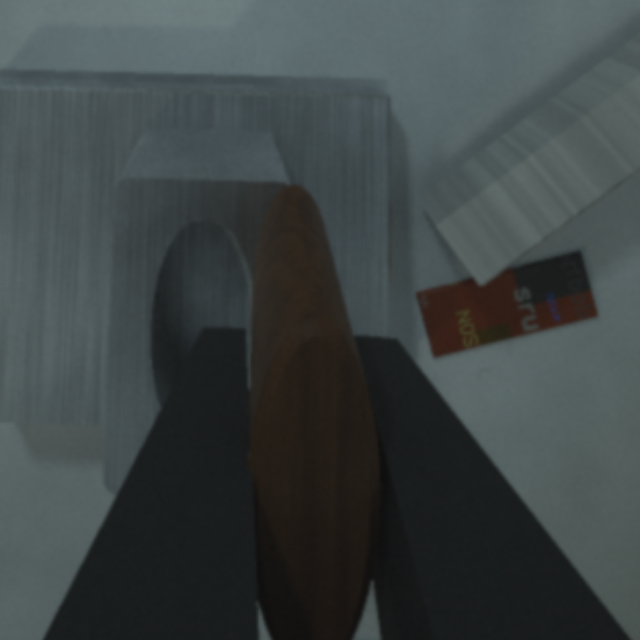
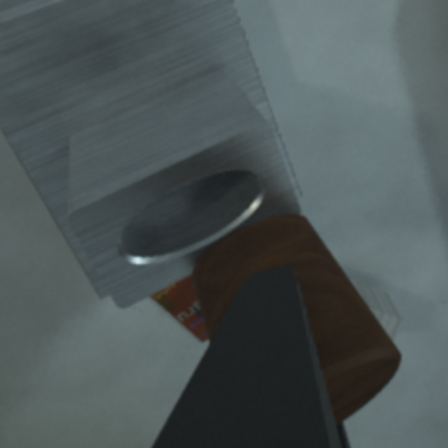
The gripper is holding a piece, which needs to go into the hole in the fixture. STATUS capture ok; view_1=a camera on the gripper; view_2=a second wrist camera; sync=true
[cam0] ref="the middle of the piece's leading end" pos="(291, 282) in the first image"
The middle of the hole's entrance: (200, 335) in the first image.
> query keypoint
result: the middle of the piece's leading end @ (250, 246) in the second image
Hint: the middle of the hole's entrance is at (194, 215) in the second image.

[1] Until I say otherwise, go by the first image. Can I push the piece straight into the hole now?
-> Not yet. Tilt the piece's back end 3 deg right, pivoting on its leading end. Shift the piece 16.5 mm left and 8.2 mm away from the camera. Then slide it straight in.
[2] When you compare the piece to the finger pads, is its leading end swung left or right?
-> right
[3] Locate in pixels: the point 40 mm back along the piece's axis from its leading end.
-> (307, 436)
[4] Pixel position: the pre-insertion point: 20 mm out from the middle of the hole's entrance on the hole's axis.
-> (196, 407)
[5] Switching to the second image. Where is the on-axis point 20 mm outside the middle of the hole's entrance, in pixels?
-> (211, 268)
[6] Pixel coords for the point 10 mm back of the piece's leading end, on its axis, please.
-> (261, 269)
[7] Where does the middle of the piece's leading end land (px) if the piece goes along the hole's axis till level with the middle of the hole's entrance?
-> (248, 242)
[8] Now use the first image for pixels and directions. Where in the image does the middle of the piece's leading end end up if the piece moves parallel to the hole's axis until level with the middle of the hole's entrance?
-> (290, 278)
